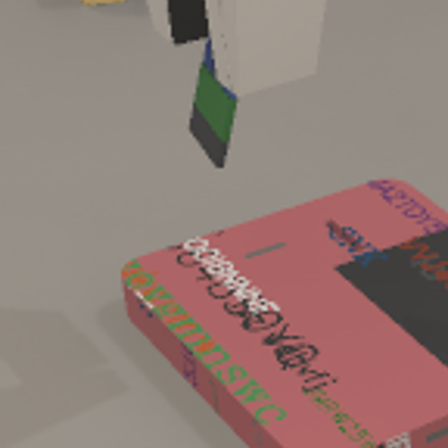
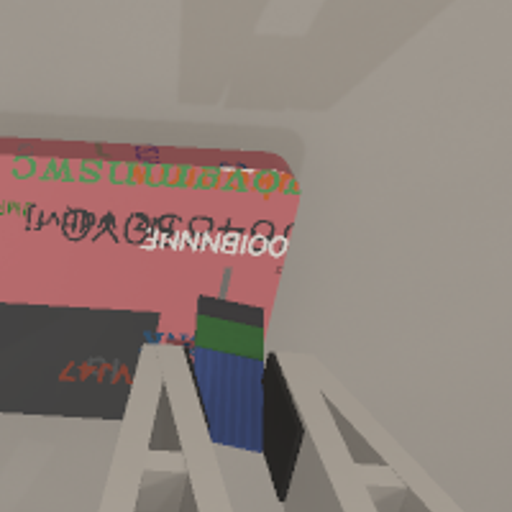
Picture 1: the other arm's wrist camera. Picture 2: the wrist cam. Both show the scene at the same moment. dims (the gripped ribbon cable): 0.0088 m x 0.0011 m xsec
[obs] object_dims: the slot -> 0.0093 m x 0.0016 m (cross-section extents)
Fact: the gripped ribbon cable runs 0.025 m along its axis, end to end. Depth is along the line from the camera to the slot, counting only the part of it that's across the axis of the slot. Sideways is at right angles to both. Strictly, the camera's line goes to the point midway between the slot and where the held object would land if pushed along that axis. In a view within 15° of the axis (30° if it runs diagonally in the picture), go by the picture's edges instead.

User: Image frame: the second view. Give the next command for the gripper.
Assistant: Swing the gripped ribbon cable's rear end 13 degrees to the right and 7 degrees toward the viewer, pivoting on its tip. Twist it 4 degrees anticlockwise, as seen from its rear end. Shift the gripped ribbon cable 7 mm to the left and 21 mm away from the viewer. Then slide it straight in.
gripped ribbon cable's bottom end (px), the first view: [206, 147]
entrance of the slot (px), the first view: [344, 234]
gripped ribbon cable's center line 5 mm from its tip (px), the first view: [212, 114]
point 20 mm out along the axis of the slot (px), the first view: [339, 110]
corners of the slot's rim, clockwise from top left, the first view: [323, 221], [332, 218], [366, 247], [357, 250]
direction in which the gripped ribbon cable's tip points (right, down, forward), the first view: [-0.30, 0.72, 0.62]
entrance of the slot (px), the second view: [195, 345]
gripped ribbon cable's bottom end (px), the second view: [230, 304]
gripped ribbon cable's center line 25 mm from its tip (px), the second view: [225, 442]
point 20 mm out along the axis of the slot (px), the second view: [216, 422]
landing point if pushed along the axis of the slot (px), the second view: [204, 228]
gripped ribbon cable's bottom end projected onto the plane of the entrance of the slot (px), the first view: [220, 287]
